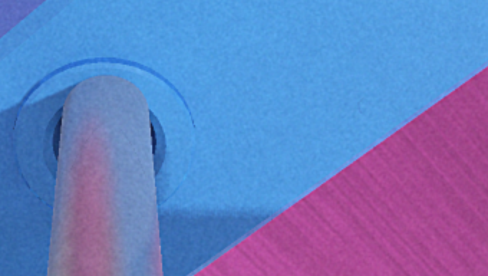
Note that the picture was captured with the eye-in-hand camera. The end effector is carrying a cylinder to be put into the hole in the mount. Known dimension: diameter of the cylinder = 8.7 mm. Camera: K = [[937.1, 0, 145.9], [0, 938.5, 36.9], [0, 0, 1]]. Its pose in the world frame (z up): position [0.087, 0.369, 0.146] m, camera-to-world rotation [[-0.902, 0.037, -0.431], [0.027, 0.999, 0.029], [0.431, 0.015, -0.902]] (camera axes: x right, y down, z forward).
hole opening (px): (104, 147)
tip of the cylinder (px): (105, 114)
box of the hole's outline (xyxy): [52, 101, 156, 192]
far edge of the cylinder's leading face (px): (105, 151)
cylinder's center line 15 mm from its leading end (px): (105, 196)
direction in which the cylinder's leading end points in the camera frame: [-0.04, -0.39, 0.92]
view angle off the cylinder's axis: 28 deg
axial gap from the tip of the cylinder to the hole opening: 0.0001 m
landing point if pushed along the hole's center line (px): (105, 113)
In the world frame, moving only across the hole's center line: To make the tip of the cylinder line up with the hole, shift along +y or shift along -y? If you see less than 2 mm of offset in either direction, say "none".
+y
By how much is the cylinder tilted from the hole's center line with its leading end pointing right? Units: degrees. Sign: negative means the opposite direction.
0
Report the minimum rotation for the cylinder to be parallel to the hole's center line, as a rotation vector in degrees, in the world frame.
[0, 0, 0]
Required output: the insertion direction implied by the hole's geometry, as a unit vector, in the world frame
[-0.38, -0.37, -0.85]
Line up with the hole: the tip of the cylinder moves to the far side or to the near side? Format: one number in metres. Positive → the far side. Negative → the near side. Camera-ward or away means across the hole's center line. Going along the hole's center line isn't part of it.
0.0039
